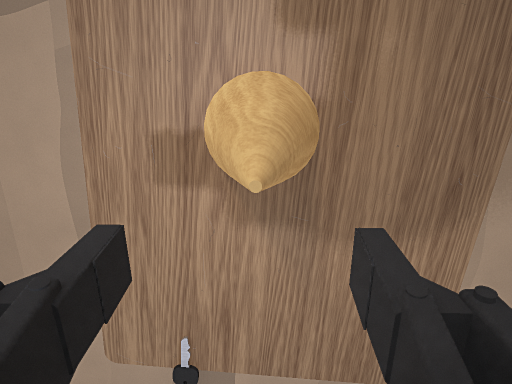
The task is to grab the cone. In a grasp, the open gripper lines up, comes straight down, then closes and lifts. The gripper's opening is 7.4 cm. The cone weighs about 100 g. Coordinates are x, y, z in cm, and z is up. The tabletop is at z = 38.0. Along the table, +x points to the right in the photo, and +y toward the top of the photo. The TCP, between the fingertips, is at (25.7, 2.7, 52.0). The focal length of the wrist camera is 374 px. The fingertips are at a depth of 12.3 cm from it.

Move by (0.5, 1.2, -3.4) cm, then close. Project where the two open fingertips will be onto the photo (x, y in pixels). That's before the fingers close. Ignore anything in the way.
(165, 182) and (349, 184)

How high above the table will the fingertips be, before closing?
10.6 cm

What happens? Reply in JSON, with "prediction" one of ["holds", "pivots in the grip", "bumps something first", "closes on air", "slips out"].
{"prediction": "closes on air"}
